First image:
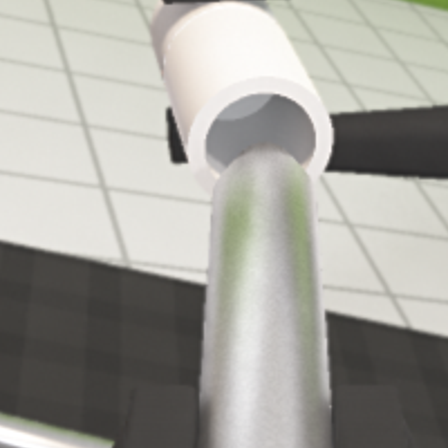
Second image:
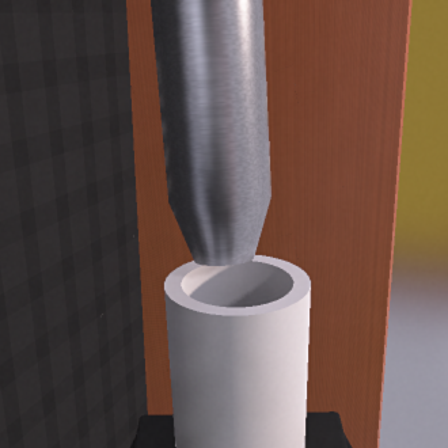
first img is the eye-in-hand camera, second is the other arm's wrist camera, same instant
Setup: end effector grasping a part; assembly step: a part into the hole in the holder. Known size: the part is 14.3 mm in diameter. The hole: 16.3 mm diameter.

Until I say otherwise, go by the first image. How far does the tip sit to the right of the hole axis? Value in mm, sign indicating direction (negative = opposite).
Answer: -0.8
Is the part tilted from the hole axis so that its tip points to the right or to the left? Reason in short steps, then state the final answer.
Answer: Tip at (264,168)
50 mm back along its center line: (265,400)
If it were straight, that would be at (352,378)
The difference has a component of 88.9 px to the left
At about 9.15 px/mm, that's 88.9 / 9.15 = 9.7 mm
Its tail end leans asin(9.7 / 50) = 11° that way, so its tip points to the right
Answer: right
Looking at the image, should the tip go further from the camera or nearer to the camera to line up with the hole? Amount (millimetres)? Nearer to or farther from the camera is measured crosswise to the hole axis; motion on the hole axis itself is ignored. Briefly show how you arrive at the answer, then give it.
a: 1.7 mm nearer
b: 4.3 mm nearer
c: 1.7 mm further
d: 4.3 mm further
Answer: The first image: tip at (264,168), hole at (260,145)
The second image: tip at (224,259), hole at (237,282)
Let g be the gap along the axis, d the offset away from the first image's camera, and s the offset to the right in the first image
s ≈ -0.8 mm
In the first image it looks 3.2 mm out along the axis: 0.48 g + 0.88 d = 3.2
In the second image it looks 3.3 mm out along the axis: 0.91 g - 0.14 d - 0.39 s = 3.3
Solving: g = 3.5 mm, d = 1.7 mm
Answer: a
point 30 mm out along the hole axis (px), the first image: (306,253)
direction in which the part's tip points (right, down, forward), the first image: [-0.02, -0.59, 0.81]
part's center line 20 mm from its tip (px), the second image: (214,112)
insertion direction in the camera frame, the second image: [0.01, 0.86, 0.50]
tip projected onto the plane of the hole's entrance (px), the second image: (224,282)
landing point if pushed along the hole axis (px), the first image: (259,157)
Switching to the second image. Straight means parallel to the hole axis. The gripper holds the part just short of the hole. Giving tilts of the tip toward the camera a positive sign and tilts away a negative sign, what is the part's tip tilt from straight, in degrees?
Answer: +11°
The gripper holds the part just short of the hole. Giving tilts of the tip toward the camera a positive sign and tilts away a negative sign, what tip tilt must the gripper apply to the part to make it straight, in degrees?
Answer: -11°
